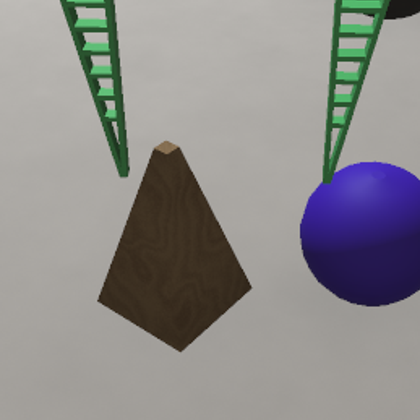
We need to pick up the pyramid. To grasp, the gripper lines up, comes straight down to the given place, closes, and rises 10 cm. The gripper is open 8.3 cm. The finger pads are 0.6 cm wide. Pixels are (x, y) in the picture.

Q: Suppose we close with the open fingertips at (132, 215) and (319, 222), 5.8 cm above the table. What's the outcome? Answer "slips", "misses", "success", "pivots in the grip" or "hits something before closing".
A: slips
